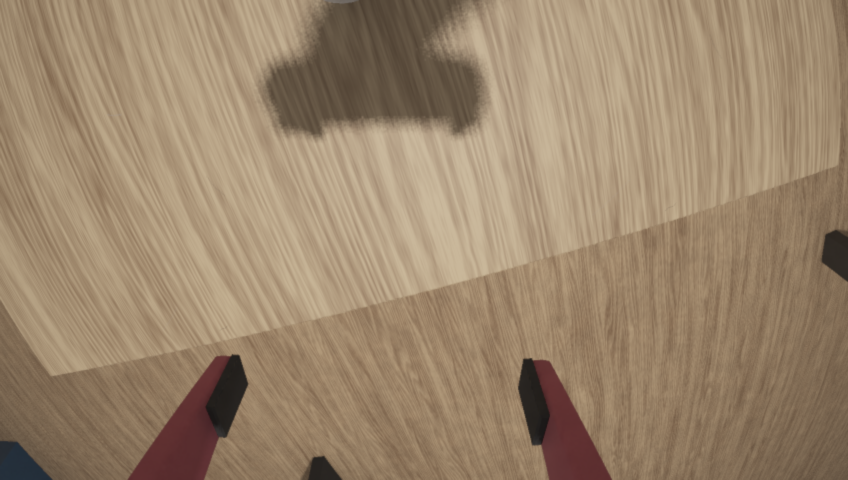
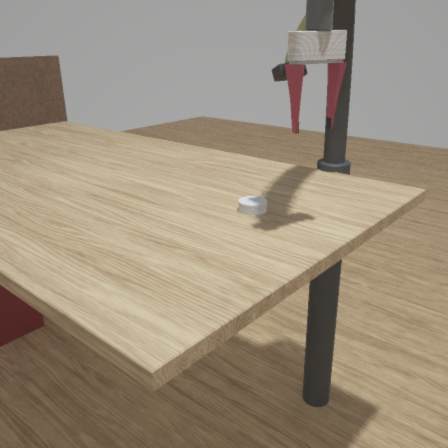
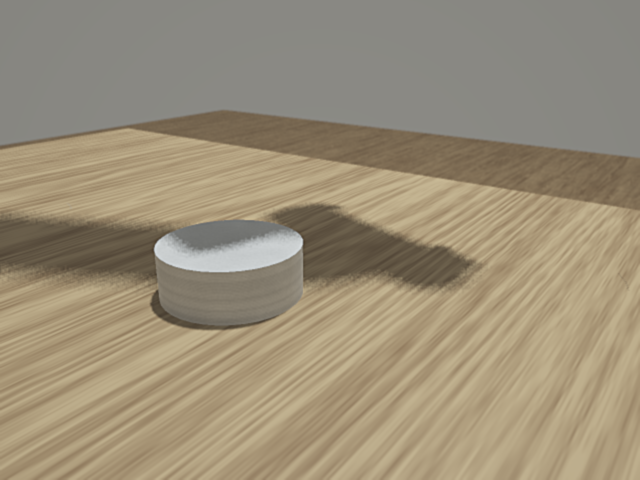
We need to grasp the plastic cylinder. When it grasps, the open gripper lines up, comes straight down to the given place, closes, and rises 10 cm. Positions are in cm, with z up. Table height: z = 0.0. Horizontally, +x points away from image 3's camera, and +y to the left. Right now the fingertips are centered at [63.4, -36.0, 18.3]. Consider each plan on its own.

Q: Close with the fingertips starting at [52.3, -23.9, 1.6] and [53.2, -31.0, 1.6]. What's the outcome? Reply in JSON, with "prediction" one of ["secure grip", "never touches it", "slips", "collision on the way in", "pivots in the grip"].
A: {"prediction": "secure grip"}

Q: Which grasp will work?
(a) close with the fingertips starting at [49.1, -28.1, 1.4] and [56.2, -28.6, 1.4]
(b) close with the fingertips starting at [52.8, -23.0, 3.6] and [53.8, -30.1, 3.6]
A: (a)

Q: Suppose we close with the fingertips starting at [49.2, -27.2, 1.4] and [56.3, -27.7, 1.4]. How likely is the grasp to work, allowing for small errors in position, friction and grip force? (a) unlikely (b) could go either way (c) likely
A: c

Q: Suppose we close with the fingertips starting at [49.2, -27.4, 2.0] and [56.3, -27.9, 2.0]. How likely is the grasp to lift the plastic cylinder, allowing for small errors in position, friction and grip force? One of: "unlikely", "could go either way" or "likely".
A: could go either way

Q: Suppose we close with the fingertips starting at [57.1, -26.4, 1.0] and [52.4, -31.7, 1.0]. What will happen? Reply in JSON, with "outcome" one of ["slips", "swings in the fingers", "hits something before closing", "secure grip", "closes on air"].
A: {"outcome": "slips"}

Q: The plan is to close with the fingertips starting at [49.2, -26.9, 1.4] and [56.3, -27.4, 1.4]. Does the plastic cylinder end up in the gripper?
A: Yes.

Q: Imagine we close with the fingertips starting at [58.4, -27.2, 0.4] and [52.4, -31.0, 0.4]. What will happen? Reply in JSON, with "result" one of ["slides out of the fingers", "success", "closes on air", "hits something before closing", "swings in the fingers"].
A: {"result": "slides out of the fingers"}

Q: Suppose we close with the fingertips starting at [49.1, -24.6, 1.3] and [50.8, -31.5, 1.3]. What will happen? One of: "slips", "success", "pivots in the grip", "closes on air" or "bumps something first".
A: slips

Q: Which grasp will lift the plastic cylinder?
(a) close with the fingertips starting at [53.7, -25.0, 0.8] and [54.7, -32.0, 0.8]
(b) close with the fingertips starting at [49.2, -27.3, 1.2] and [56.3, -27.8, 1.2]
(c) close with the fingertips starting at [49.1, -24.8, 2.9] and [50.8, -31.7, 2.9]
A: (b)

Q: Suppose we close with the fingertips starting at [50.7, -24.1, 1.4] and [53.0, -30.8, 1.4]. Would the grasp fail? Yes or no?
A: No
